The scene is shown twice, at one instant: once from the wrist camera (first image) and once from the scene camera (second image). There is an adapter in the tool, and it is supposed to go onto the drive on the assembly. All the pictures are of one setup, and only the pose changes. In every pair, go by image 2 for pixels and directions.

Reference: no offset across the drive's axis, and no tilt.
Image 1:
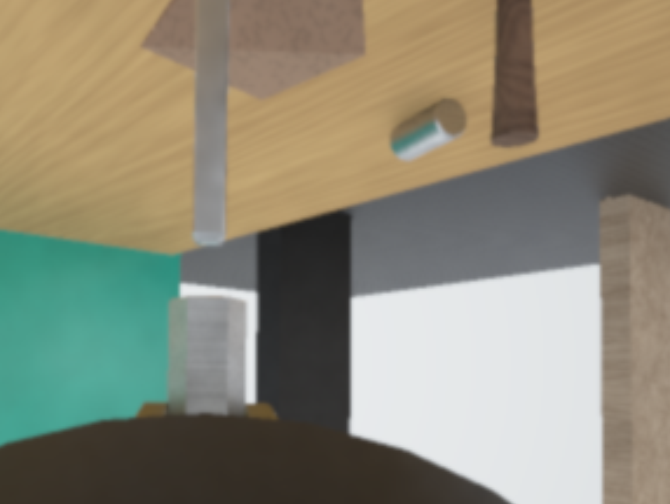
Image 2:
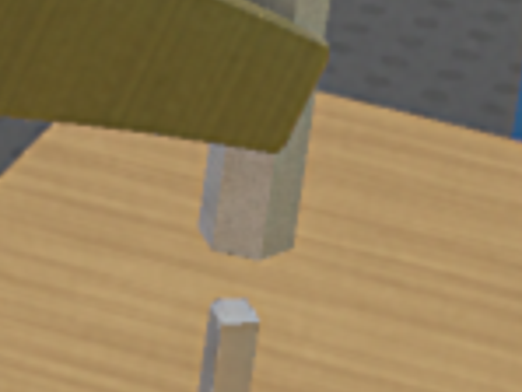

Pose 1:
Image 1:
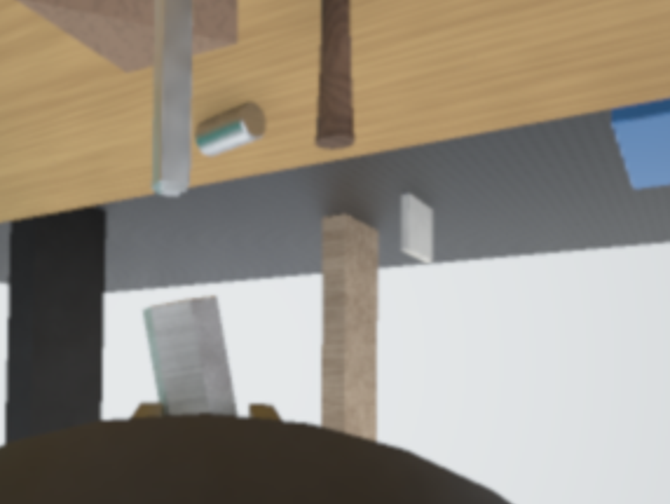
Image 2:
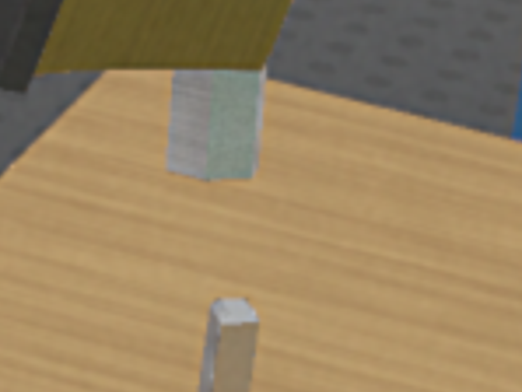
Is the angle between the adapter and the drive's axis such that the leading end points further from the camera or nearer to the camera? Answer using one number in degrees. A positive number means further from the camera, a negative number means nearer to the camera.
-11
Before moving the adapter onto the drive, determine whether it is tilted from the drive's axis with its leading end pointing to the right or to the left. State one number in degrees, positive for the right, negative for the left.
4
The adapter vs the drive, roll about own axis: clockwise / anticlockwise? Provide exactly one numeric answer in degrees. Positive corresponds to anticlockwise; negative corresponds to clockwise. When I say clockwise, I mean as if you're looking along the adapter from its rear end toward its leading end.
34
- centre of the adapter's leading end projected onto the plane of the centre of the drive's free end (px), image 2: (193, 306)
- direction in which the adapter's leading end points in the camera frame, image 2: [-0.08, 0.99, 0.12]

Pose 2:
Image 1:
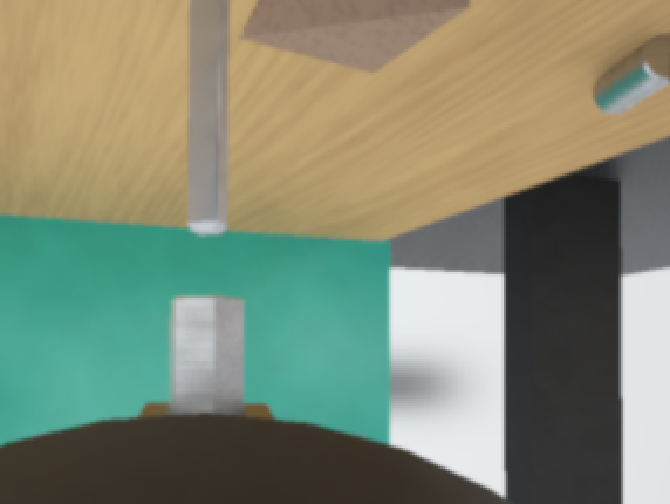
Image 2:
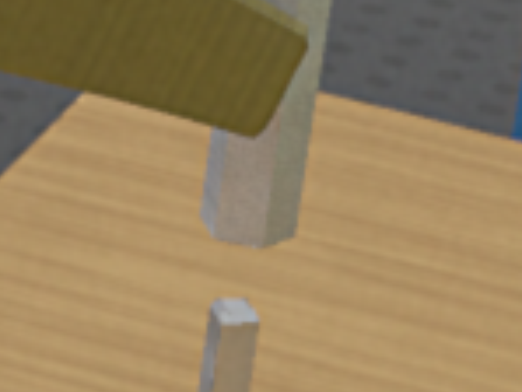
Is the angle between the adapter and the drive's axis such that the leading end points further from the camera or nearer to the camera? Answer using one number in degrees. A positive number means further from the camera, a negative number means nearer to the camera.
0
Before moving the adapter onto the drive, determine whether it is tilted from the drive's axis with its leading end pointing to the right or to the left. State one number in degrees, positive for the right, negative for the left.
0
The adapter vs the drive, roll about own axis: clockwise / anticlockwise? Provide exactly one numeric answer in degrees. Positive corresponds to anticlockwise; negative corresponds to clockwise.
0
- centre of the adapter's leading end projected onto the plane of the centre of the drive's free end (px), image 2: (236, 304)
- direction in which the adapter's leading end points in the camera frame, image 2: [-0.15, 0.94, 0.31]

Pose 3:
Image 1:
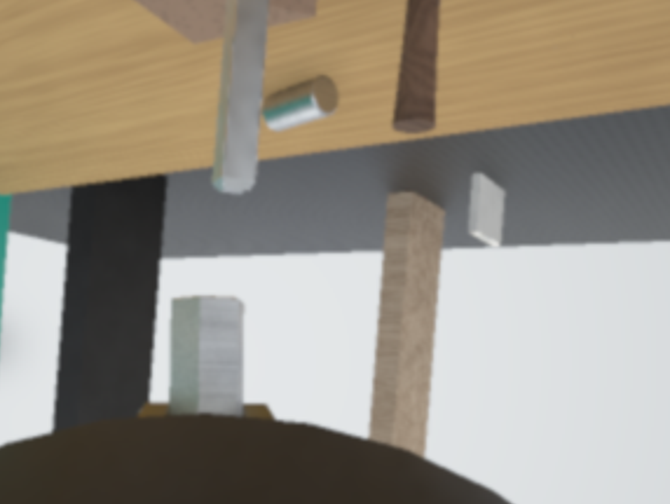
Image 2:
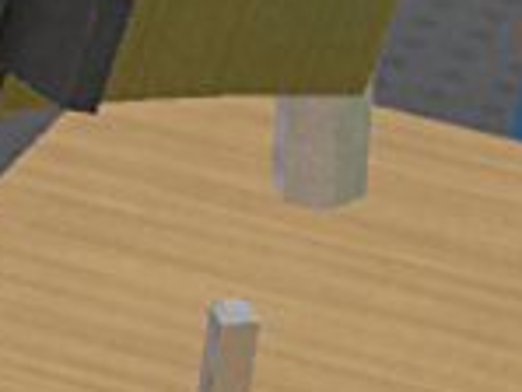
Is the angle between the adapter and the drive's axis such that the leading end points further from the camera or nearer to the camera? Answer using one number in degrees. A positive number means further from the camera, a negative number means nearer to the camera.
-1
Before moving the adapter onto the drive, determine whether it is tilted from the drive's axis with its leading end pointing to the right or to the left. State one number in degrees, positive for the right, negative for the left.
4
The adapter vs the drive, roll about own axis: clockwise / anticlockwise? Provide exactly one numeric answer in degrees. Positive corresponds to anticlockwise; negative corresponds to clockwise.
-2
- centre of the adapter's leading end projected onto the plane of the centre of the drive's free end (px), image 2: (301, 302)
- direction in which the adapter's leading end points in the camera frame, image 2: [-0.07, 0.96, 0.29]

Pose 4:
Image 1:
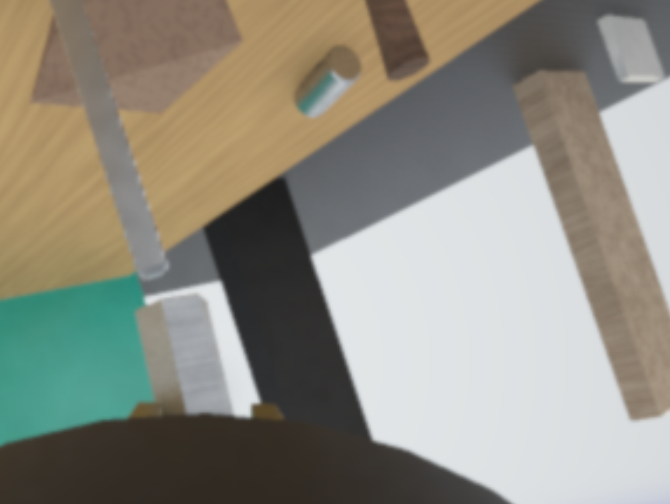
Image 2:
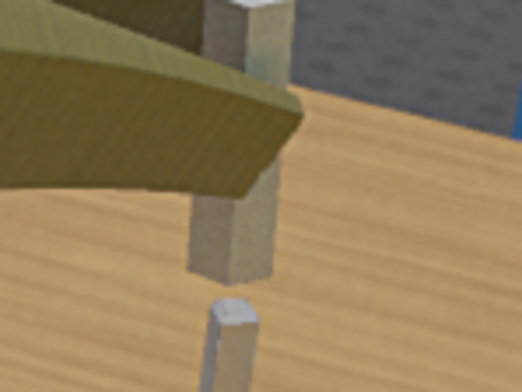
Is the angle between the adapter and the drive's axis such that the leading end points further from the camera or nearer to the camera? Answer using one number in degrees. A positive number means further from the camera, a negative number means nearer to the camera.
7
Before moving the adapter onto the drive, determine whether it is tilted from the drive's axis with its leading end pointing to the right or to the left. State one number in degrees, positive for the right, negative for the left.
3
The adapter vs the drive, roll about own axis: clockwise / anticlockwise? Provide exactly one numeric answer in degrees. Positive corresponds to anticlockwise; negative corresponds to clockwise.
-19
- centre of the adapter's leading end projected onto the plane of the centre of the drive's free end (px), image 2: (224, 300)
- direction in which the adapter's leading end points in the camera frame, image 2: [-0.09, 0.90, 0.42]

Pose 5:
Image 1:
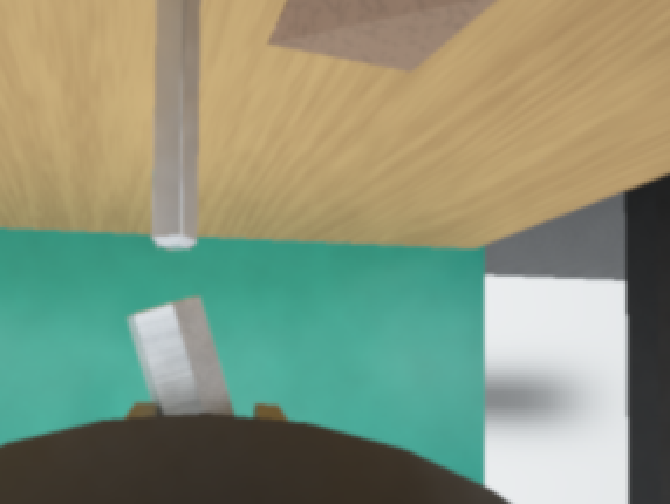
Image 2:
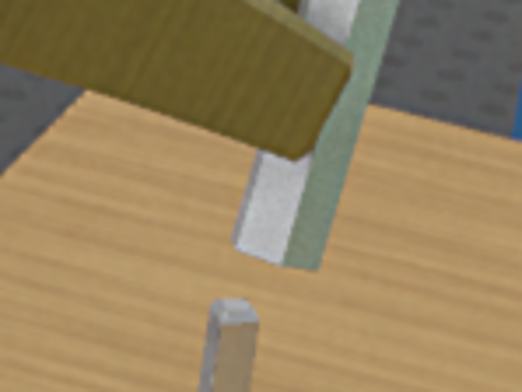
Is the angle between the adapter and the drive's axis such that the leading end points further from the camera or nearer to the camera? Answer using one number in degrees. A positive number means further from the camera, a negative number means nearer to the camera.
-16
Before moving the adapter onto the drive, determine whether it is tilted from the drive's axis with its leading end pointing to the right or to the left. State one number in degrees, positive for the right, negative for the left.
-8
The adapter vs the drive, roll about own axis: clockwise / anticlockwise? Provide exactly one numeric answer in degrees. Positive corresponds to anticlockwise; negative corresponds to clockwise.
-13
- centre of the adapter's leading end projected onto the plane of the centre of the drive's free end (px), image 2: (265, 317)
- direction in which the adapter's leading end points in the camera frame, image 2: [-0.28, 0.96, 0.02]
